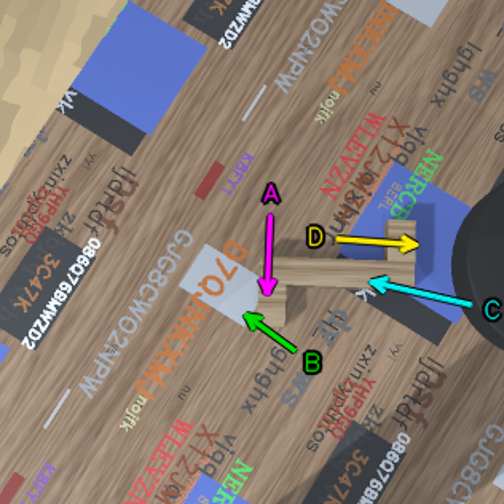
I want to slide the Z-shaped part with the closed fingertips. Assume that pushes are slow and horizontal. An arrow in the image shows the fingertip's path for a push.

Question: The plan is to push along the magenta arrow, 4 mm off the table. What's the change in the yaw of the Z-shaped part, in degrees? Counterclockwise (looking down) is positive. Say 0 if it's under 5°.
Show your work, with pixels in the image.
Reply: The push goes from (270, 216) to (267, 293).
In the image, it goes mostly down.
The center of mass is at (336, 274).
The push's line passes left of the center of mass.
Pushing down, left of the center of mass, turns it counterclockwise.
Answer: 25
